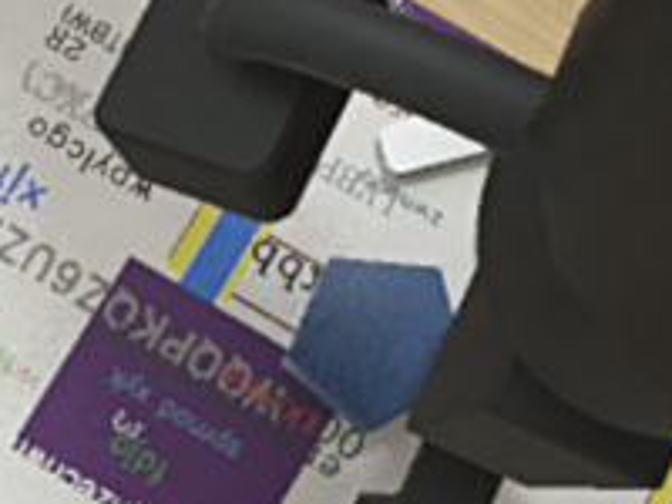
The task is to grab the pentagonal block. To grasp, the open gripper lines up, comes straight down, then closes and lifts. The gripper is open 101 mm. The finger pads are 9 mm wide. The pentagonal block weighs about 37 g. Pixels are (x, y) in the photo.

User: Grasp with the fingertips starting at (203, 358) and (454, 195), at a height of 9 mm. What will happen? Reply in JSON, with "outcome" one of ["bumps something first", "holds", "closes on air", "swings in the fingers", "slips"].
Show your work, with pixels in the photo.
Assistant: Way in: clear.
The fingers overlap it by 9 mm from their tips.
They meet a corner or a slope.
That's too steep for friction to hold.
Answer: {"outcome": "slips"}
